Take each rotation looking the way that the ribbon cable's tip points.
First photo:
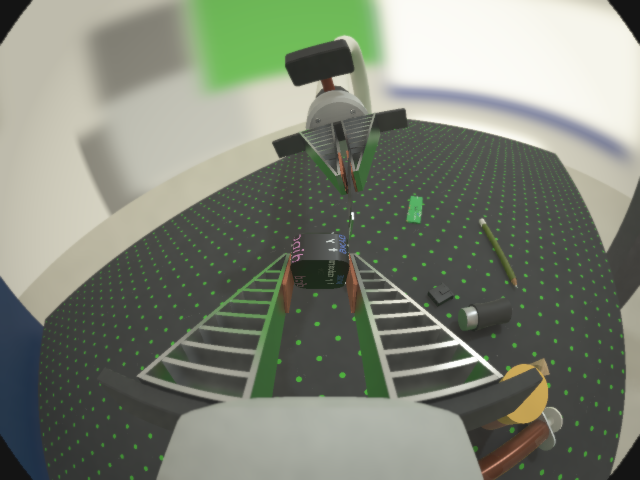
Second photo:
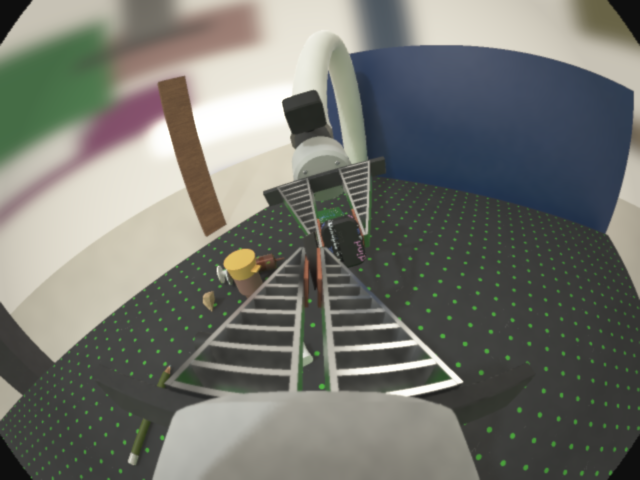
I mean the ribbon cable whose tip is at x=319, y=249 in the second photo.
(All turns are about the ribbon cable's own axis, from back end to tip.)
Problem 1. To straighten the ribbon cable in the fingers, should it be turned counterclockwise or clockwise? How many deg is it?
clockwise, 13°
